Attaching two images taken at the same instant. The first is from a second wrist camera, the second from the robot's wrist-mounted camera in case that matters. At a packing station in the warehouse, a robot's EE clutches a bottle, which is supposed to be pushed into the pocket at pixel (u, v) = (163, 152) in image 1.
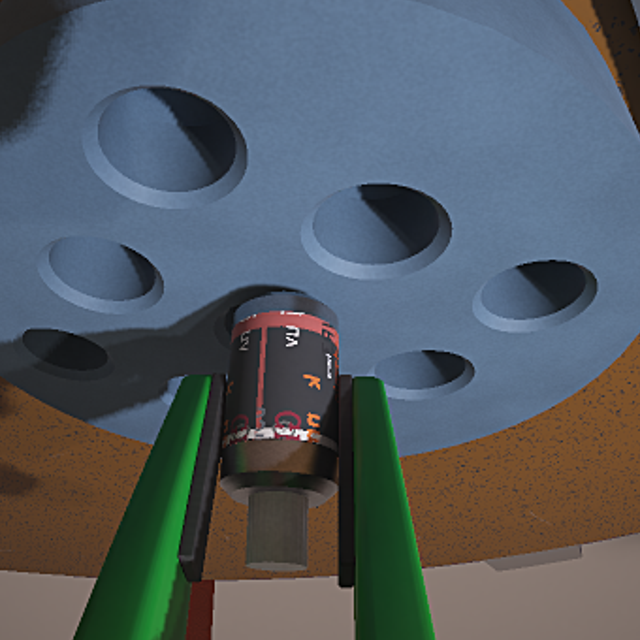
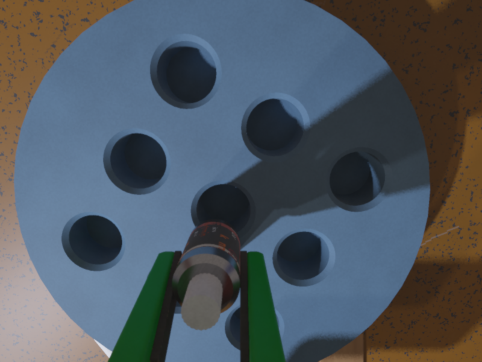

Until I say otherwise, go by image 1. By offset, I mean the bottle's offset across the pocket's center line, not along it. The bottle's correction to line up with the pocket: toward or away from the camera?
Toward
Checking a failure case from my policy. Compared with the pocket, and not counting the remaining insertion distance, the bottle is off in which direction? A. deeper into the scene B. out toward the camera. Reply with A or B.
A
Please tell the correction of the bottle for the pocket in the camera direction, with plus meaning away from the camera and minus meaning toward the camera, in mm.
-37.2 mm
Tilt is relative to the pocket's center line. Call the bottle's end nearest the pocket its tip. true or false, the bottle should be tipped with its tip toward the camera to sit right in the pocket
false
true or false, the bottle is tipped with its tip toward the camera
true
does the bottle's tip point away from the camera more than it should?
no
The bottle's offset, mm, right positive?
24.5 mm
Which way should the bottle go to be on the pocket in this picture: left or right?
left
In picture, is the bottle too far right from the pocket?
Yes
